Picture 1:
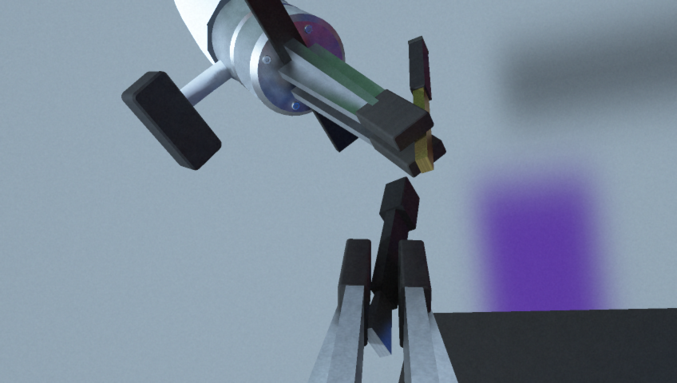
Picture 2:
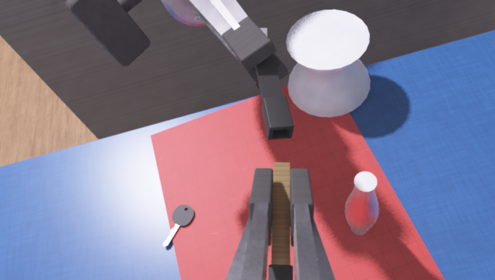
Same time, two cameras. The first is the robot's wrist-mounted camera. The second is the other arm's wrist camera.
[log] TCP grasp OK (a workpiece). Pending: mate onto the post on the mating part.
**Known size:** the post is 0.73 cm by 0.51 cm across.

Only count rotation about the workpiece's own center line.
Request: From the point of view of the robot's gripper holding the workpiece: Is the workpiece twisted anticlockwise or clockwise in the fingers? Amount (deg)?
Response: 29° anticlockwise
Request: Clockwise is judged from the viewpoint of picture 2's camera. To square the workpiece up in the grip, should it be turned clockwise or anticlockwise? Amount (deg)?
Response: 29° anticlockwise
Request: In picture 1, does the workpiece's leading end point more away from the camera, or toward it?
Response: Away
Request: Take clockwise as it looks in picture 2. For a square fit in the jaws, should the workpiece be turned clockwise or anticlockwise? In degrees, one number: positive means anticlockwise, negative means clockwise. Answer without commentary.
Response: 29
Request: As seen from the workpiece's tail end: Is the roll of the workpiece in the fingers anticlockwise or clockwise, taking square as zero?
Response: Anticlockwise
